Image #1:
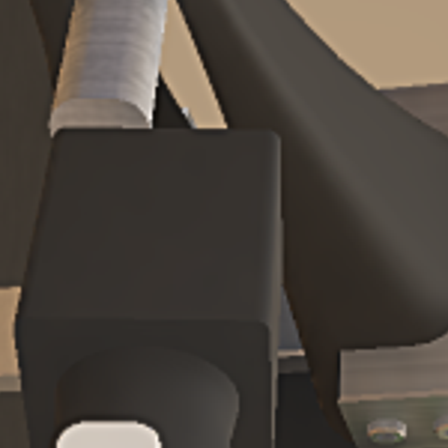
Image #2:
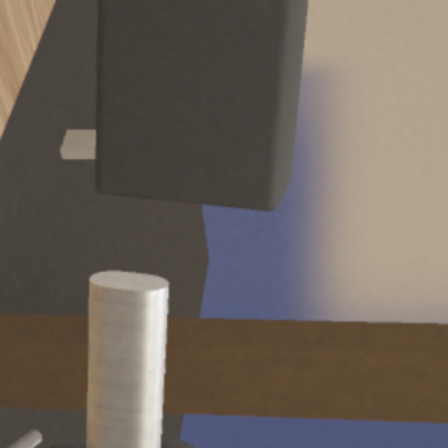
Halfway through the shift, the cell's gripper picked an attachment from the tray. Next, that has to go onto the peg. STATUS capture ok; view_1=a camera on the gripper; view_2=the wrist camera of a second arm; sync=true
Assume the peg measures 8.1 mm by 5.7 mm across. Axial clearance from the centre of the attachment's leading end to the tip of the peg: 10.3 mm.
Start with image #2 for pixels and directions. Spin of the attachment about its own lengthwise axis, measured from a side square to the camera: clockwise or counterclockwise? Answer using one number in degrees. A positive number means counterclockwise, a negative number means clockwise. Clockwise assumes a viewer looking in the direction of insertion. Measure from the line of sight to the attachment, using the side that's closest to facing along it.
-10
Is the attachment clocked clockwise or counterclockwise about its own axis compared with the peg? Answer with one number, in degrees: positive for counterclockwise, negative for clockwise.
0
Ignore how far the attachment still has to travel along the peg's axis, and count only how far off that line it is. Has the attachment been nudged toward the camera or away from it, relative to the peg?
Toward it
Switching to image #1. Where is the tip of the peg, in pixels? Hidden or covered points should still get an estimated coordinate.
(99, 128)
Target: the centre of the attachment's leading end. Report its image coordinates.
(171, 205)
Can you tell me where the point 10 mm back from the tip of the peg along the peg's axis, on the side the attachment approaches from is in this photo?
(87, 201)
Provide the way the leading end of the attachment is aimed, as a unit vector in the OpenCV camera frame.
[0.02, -0.70, 0.72]
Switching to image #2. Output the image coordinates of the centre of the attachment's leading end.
(197, 187)
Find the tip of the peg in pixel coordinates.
(129, 280)
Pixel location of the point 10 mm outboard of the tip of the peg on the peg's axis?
(132, 183)
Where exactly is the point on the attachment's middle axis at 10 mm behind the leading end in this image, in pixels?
(204, 80)
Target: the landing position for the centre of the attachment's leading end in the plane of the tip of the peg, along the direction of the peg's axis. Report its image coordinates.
(191, 288)
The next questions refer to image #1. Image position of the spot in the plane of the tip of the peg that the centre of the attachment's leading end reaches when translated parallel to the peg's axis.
(180, 129)
